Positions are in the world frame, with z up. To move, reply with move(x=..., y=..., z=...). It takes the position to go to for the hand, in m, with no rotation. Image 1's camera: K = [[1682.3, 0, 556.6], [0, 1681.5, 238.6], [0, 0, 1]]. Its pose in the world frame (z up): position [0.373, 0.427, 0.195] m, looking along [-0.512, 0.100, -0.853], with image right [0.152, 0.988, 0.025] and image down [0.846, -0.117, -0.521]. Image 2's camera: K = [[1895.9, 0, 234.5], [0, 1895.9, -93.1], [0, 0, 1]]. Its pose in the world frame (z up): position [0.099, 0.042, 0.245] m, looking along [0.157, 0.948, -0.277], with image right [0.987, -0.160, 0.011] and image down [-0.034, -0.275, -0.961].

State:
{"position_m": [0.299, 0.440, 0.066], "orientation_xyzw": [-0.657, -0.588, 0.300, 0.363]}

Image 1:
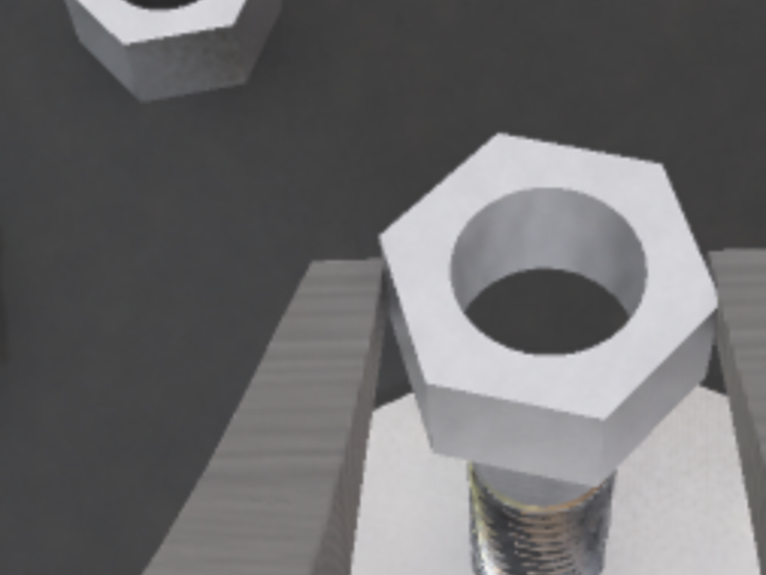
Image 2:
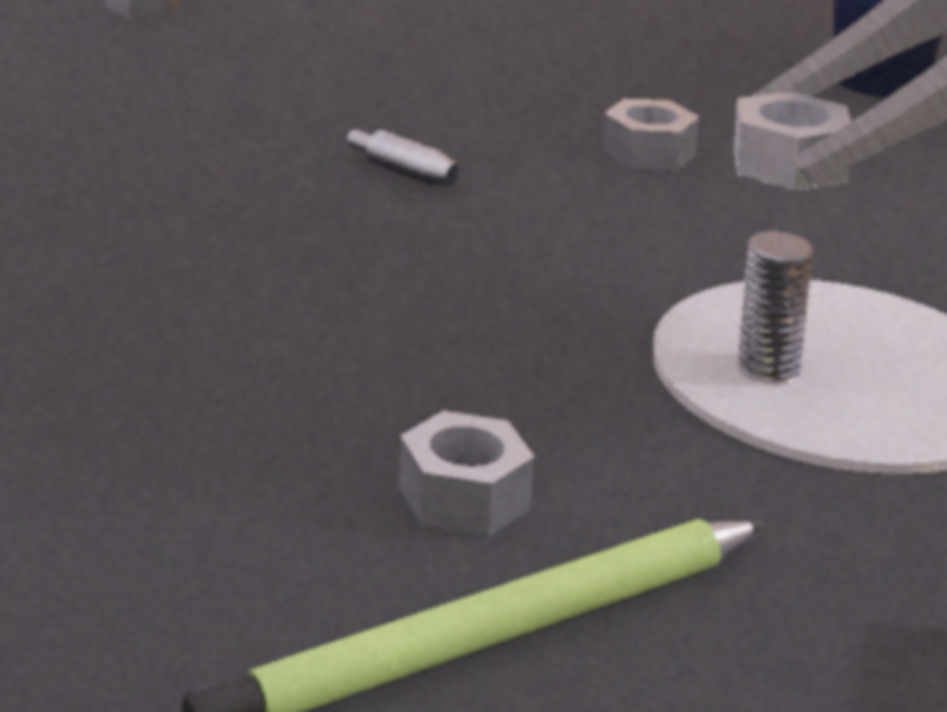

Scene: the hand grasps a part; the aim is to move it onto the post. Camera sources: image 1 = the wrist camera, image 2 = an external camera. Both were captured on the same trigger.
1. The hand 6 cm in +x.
move(x=0.359, y=0.440, z=0.066)
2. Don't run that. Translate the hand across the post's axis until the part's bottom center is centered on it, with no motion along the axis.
move(x=0.299, y=0.440, z=0.066)
